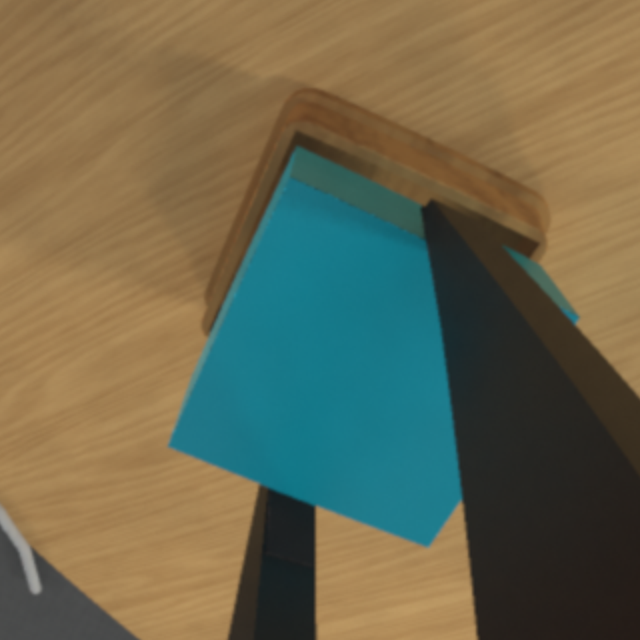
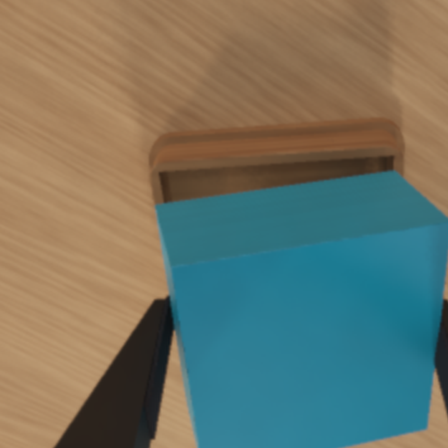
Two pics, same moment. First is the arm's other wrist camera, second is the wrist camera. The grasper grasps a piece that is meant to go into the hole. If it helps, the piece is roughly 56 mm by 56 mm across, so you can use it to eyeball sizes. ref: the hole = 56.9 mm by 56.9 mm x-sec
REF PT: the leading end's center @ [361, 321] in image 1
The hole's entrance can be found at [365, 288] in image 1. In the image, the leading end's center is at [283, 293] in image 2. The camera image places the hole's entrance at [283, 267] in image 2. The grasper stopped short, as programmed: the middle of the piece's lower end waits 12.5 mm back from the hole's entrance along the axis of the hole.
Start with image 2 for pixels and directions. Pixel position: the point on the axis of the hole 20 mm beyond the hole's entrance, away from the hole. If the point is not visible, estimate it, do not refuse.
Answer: [283, 307]
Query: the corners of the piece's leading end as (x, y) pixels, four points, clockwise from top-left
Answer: [154, 204], [394, 170], [382, 361], [186, 400]
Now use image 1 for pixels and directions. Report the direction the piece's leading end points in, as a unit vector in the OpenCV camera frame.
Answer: [-0.01, -0.44, 0.90]
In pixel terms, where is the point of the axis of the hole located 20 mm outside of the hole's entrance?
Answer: [357, 341]
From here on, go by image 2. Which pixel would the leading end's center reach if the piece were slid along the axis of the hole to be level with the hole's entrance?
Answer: [282, 268]
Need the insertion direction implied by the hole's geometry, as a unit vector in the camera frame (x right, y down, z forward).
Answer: [0.00, -0.57, 0.82]
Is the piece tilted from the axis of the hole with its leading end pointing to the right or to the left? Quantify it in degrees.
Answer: left, 14.4°
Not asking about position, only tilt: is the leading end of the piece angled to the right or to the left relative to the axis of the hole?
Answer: left
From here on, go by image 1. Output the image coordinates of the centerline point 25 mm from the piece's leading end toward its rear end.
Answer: [367, 374]
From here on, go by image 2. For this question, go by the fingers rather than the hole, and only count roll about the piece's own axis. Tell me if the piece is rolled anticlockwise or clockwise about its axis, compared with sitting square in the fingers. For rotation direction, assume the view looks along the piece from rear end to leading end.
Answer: anticlockwise
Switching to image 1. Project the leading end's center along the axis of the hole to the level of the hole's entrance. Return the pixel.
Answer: [366, 289]
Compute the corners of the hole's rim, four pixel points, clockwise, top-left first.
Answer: [295, 129], [540, 243], [419, 417], [208, 331]
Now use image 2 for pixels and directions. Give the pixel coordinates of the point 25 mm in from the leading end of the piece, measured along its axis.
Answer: [312, 349]
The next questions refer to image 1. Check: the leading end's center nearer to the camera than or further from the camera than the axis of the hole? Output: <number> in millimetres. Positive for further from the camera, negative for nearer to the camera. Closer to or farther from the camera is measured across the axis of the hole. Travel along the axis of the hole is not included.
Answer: +0.1
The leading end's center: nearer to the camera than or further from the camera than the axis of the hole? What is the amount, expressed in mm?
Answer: further, 0.1 mm
